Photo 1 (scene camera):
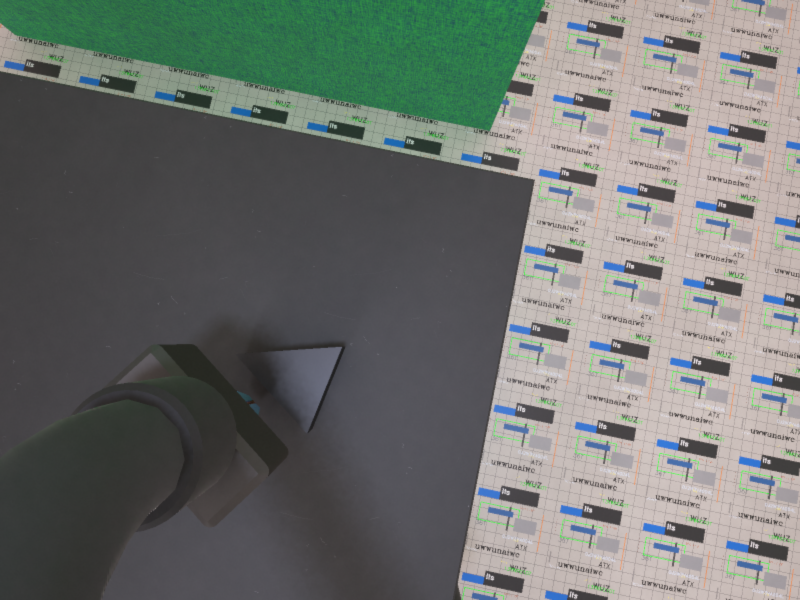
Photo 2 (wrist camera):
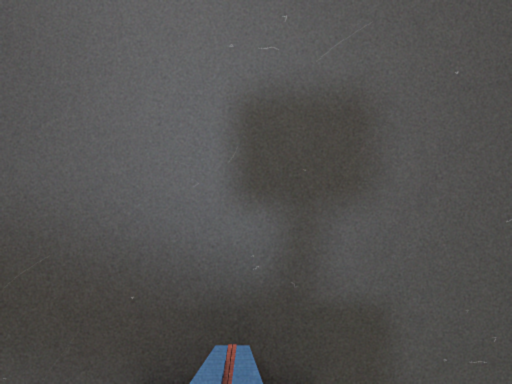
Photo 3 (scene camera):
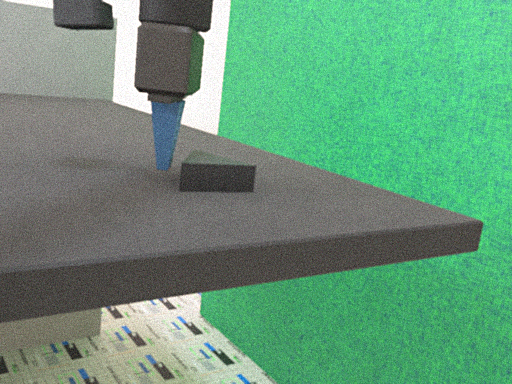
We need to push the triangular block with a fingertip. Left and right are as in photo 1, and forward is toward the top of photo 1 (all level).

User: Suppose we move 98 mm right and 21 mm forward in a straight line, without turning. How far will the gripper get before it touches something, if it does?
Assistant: About 19 mm
